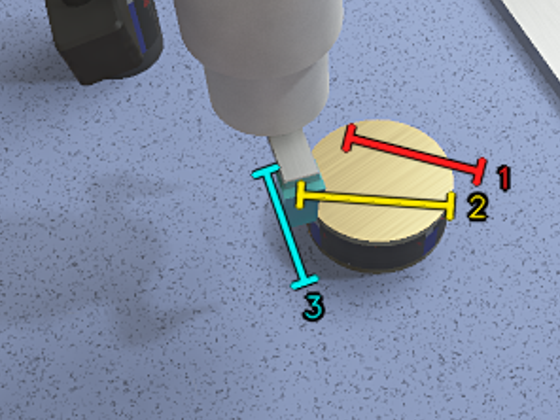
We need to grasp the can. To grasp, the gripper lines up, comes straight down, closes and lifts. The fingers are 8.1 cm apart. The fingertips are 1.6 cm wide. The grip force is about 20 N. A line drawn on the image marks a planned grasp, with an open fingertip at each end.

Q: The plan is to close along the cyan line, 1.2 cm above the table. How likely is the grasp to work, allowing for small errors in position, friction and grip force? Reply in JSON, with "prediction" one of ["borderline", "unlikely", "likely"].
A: {"prediction": "unlikely"}
